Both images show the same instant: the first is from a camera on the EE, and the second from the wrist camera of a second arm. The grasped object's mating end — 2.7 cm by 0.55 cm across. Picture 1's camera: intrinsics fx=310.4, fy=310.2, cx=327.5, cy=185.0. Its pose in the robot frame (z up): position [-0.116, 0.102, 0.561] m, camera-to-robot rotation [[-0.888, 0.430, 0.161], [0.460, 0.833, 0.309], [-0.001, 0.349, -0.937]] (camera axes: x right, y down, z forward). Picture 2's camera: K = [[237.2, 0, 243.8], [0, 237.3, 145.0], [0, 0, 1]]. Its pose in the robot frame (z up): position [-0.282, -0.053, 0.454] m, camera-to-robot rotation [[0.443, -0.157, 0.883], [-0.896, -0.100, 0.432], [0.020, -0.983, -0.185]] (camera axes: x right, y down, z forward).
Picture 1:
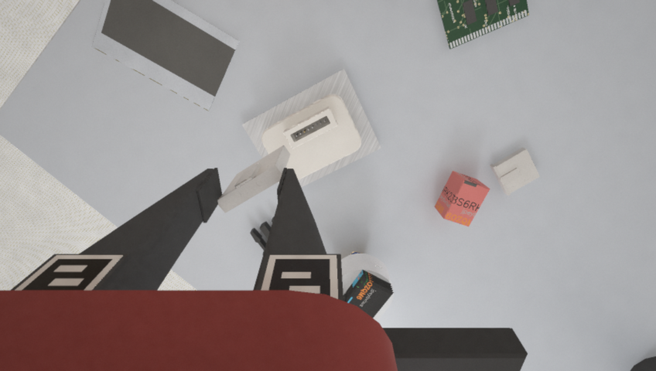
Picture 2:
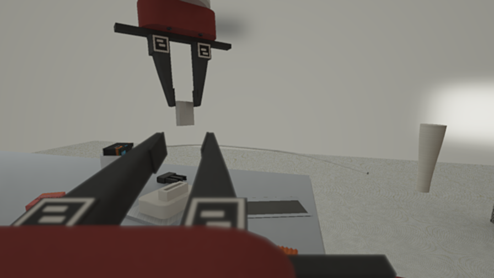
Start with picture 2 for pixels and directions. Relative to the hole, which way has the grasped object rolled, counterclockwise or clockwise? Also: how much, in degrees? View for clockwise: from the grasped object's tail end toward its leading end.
4 degrees counterclockwise
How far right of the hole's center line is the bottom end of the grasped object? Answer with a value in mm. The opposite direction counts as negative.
15.1
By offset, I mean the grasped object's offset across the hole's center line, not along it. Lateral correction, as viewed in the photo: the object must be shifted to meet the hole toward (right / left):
Left
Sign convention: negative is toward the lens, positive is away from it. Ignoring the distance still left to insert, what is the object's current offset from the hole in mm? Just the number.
10.2
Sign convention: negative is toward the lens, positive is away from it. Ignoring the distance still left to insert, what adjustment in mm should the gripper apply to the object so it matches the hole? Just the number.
-10.2
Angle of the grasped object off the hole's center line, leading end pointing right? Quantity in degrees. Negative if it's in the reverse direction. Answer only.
1
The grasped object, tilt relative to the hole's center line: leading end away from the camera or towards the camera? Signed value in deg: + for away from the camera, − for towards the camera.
-4
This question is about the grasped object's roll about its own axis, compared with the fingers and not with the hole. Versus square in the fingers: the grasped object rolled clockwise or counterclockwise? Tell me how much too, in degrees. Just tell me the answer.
32 degrees counterclockwise
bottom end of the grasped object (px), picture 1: [263, 164]
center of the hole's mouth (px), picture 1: [310, 129]
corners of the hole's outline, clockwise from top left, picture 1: [289, 134], [326, 115], [330, 123], [294, 142]
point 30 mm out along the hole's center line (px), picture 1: [307, 138]
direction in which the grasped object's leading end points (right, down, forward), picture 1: [0.01, -0.42, 0.91]
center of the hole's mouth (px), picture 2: [173, 186]
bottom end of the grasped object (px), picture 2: [185, 125]
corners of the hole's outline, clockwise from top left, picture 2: [162, 189], [180, 182], [183, 183], [166, 190]
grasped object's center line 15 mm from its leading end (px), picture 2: [185, 112]
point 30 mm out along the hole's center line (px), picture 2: [172, 160]
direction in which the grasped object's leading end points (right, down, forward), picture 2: [0.02, 0.99, 0.12]
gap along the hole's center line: 67.2 mm
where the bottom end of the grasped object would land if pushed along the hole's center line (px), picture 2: [187, 182]
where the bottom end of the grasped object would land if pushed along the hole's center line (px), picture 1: [283, 135]
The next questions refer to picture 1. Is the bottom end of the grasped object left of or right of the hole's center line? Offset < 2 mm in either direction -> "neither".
left
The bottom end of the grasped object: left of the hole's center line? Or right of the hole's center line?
left
